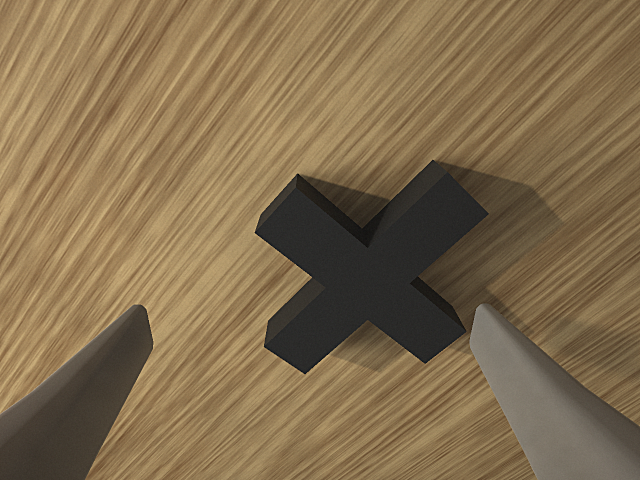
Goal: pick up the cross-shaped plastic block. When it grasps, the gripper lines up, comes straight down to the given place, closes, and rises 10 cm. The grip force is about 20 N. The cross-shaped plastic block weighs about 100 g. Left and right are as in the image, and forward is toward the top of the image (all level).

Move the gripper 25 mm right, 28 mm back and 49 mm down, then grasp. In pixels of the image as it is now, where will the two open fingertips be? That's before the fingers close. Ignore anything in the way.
[261, 309] and [479, 309]

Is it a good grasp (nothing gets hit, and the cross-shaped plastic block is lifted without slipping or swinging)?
No

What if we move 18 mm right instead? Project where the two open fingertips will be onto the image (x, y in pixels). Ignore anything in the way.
[212, 325] and [533, 324]

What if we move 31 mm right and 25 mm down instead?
[265, 281] and [533, 281]

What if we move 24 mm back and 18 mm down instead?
[180, 348] and [443, 347]

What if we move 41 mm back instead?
[172, 425] and [453, 422]

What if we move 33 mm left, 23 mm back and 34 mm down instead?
[108, 321] and [349, 321]

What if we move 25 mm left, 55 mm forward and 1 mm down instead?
[6, 137] and [405, 139]

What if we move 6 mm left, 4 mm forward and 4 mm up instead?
[120, 322] and [458, 321]
